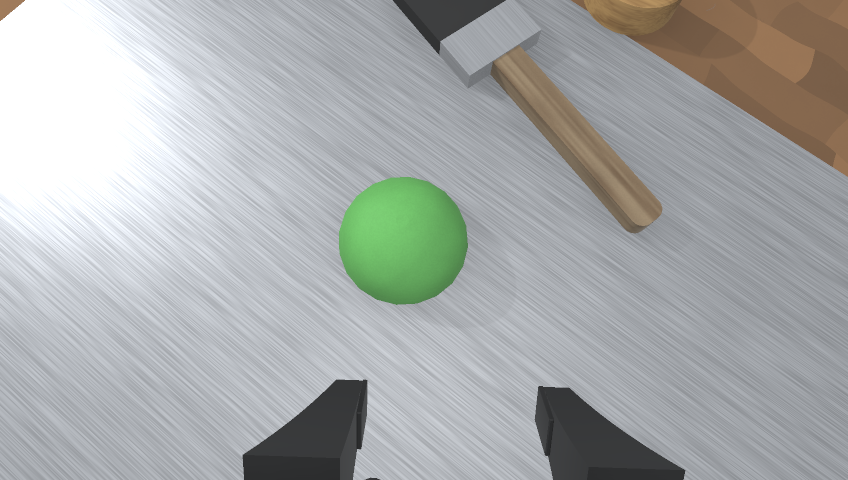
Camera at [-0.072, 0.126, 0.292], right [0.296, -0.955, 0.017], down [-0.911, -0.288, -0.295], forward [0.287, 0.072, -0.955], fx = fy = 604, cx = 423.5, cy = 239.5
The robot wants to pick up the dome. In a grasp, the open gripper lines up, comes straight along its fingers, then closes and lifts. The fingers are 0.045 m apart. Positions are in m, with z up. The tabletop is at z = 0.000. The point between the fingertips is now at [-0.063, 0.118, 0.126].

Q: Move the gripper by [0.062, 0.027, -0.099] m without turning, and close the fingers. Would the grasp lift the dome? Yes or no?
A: No
